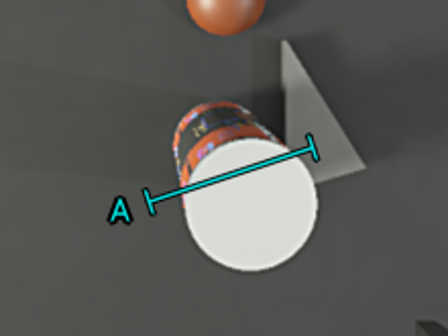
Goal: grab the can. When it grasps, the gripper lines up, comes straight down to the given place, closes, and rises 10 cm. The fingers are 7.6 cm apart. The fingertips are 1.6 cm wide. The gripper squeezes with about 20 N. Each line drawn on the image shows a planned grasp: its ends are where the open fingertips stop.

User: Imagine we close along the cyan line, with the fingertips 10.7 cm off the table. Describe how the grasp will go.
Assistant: It's held firmly, and lifts cleanly.
